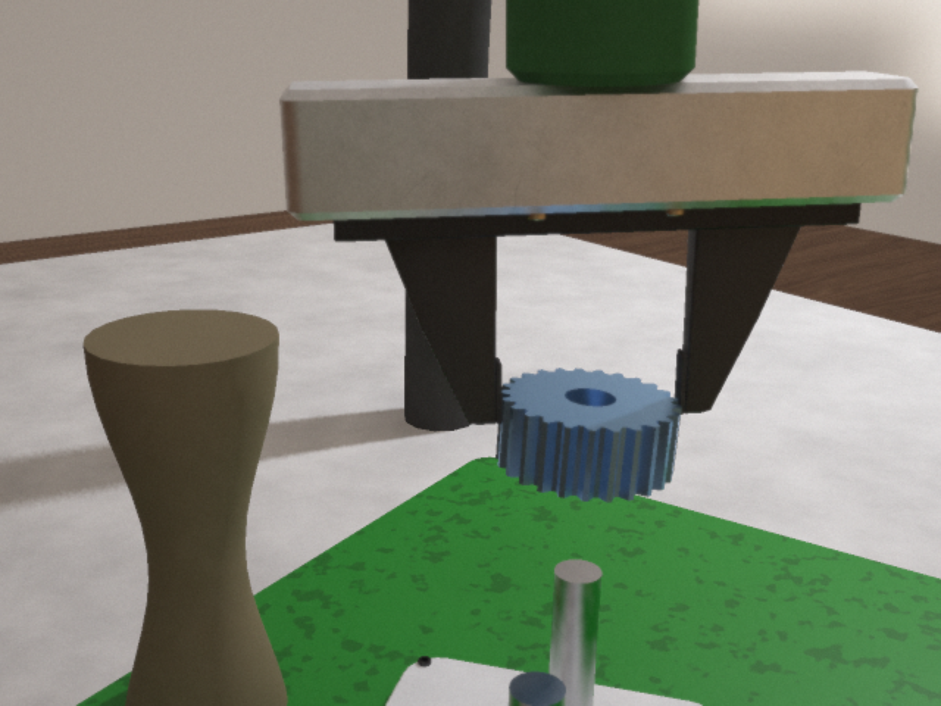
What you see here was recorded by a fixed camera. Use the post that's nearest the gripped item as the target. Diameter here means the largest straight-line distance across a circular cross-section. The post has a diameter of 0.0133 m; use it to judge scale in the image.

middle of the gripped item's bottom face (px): (583, 463)
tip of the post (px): (578, 571)
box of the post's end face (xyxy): [554, 559, 601, 583]
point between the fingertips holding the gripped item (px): (589, 415)
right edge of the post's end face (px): (601, 573)
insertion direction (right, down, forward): [-0.02, 0.95, 0.31]
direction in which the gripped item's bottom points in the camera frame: [-0.06, 0.95, 0.31]
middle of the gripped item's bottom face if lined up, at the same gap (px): (584, 463)
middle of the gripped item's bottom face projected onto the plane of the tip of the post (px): (577, 571)
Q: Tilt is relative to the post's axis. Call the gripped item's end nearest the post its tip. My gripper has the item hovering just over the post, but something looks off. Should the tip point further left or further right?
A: Further right.
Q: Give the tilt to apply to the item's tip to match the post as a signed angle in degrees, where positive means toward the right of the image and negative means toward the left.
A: +2°
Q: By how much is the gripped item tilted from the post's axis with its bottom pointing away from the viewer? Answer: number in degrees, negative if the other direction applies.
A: -1
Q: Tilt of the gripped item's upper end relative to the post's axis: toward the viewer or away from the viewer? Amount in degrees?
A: away, 1°
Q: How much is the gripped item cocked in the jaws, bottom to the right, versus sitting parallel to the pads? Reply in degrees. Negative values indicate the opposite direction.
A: -4
